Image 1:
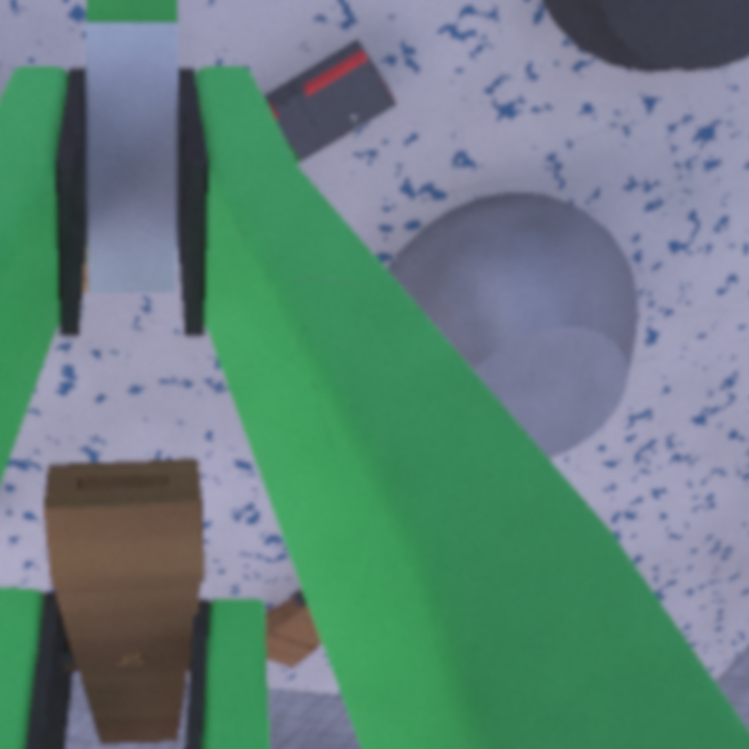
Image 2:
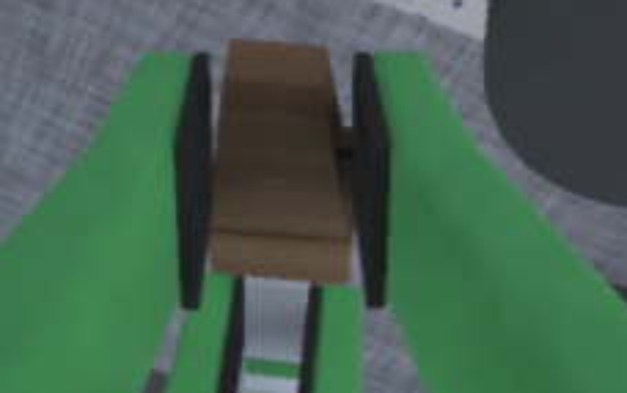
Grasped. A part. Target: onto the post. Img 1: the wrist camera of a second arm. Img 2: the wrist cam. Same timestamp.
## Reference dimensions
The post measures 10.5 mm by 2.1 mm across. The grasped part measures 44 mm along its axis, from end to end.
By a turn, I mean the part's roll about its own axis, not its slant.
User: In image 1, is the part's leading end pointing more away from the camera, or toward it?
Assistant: toward

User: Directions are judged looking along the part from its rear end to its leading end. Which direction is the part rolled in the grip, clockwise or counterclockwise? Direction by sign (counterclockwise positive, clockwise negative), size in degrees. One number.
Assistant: -7

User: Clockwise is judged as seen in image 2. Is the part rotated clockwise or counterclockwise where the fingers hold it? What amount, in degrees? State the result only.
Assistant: 7 degrees clockwise

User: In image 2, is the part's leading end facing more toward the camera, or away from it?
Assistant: away
